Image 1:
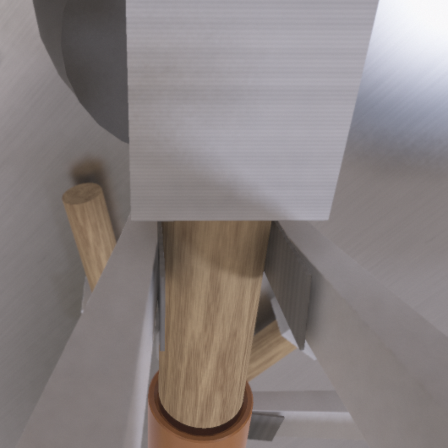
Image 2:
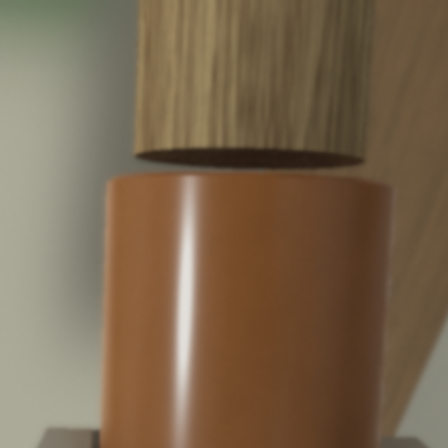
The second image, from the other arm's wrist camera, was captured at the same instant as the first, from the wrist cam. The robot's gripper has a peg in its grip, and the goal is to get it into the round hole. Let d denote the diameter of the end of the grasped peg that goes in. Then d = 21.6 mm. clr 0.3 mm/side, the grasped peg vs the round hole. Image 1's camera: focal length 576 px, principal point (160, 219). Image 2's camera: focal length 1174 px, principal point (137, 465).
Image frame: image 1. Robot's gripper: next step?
It's lined up and straight, so slide it straight in.
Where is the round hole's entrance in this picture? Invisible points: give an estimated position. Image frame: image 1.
(200, 394)
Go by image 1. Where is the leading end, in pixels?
(200, 390)
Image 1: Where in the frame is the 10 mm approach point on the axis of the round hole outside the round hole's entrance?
(202, 369)
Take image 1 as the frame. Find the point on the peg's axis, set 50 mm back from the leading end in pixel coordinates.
(214, 236)
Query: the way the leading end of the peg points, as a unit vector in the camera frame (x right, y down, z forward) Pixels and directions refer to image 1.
[-0.01, 0.80, 0.60]
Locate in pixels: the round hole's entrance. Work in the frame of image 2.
(250, 183)
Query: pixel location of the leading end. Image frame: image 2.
(248, 159)
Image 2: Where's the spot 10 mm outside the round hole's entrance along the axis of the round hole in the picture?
(255, 72)
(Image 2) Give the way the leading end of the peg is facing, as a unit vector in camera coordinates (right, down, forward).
[-0.03, 0.99, 0.16]
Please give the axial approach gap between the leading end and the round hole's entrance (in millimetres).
2.2 mm
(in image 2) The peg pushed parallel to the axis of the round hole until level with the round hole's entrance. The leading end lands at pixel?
(247, 183)
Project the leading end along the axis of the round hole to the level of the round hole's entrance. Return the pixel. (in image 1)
(200, 395)
